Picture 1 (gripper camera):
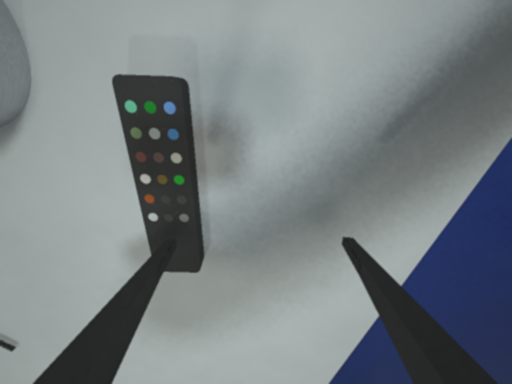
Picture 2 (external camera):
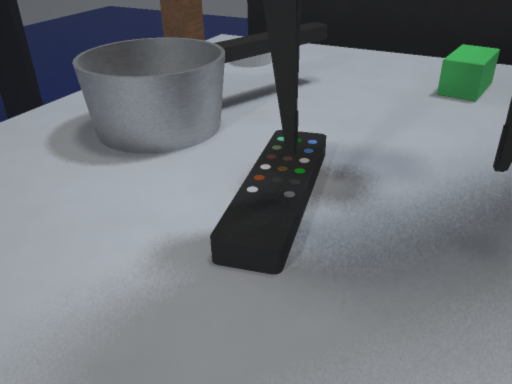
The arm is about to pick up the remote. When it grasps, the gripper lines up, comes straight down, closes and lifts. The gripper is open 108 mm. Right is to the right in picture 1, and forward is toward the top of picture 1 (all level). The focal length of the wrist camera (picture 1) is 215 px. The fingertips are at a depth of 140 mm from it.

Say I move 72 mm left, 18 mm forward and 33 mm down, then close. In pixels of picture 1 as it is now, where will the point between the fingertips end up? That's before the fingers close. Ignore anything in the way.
[163, 194]

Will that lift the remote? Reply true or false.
true

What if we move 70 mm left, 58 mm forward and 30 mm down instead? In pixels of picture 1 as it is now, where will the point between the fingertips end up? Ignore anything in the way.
[152, 142]

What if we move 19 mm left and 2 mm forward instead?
[229, 239]

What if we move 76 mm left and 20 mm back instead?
[149, 264]

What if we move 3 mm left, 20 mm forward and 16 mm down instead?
[254, 203]

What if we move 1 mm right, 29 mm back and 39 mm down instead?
[259, 239]

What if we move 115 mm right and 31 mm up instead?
[480, 279]

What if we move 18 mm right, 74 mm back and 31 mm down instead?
[277, 283]
